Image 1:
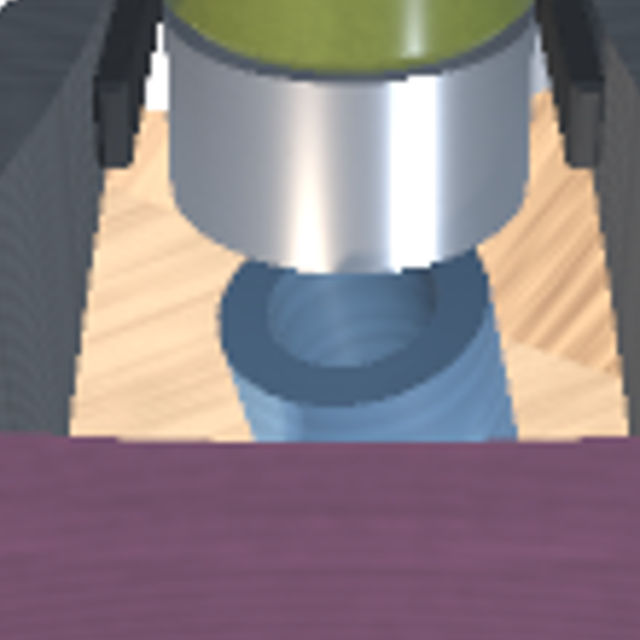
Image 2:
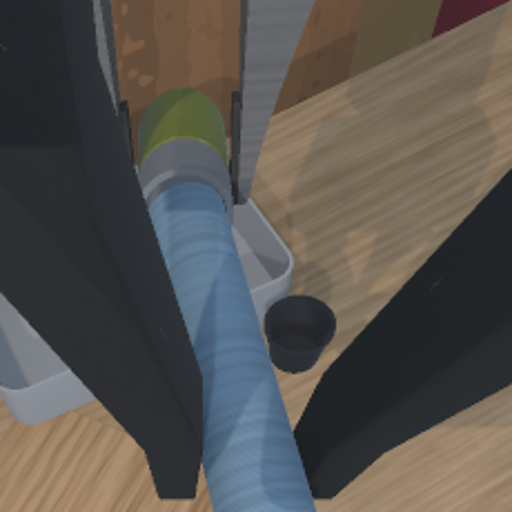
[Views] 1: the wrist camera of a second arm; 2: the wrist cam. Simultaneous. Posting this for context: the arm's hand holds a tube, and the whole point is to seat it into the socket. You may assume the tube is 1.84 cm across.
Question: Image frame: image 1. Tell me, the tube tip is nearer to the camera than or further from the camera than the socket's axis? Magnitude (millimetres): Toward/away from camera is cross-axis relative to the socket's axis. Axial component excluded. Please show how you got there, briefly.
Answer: Image 1: tip at x=352, y=301, socket at x=349, y=178
Image 2: tip at x=184, y=218, socket at x=184, y=219
Let g be the gap along the axis, d the offset away from image 1's camera, and s the offset to the right in image 1
s ≈ 0.2 mm
In image 1 it looks 8.4 mm out along the axis: 0.87 g - 0.49 d = 8.4
In image 2 it looks -0.2 mm out along the axis: 0.5 g + 0.87 d - 0.01 s = -0.2
Solving: g = 7.2 mm, d = -4.4 mm
Answer: nearer, 4.4 mm

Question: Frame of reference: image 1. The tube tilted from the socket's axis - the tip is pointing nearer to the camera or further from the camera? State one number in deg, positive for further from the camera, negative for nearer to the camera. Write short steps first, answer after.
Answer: Tip at x=352, y=301
10 mm back along its center line: x=376, y=395
If it were straight, that would be at x=351, y=418
The difference has a component of 18.8 px further from the camera
At about 8.43 px/mm, that's 18.8 / 8.43 = 2.2 mm
Its tail end leans asin(2.2 / 10) = 13° that way, so its tip points nearer to the camera
Answer: -13

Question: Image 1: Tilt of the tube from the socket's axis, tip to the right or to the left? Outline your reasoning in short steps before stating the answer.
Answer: Tip at x=352, y=301
10 mm back along its center line: x=376, y=395
If it were straight, that would be at x=351, y=418
The difference has a component of 25.1 px to the right
At about 14.4 px/mm, that's 25.1 / 14.4 = 1.7 mm
Its tail end leans asin(1.7 / 10) = 10° that way, so its tip points to the left
Answer: left
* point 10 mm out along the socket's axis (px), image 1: x=349, y=300
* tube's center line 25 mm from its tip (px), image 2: x=208, y=305
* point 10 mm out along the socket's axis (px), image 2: x=184, y=243
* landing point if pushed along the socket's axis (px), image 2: x=184, y=201
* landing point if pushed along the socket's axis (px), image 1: x=352, y=210
